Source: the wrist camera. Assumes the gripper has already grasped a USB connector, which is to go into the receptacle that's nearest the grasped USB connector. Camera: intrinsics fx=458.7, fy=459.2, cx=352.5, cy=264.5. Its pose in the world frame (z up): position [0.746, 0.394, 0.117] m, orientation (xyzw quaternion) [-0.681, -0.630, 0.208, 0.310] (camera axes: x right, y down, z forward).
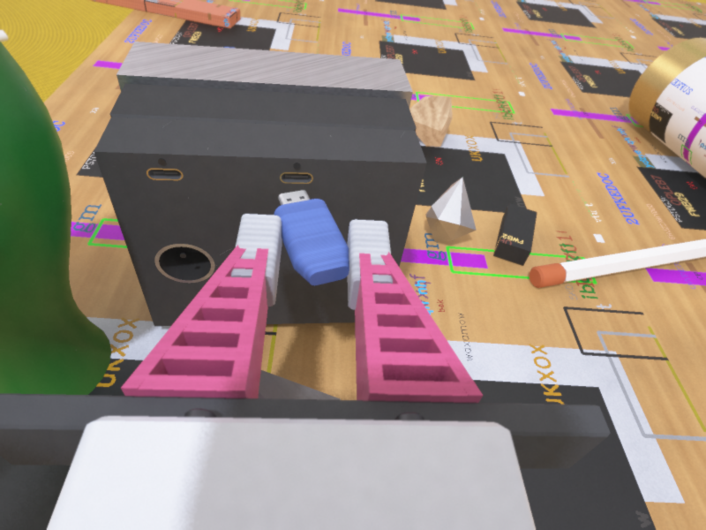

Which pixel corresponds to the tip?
(292, 194)
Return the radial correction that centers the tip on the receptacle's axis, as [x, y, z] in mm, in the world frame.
[0.0, 1.3, 0.0]
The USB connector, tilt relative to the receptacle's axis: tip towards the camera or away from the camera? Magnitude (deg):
towards, 1 deg
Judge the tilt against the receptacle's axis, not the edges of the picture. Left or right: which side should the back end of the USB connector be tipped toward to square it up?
Left
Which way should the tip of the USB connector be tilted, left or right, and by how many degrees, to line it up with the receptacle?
Right, 16 degrees
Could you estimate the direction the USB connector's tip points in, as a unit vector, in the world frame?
[-0.97, -0.25, 0.01]
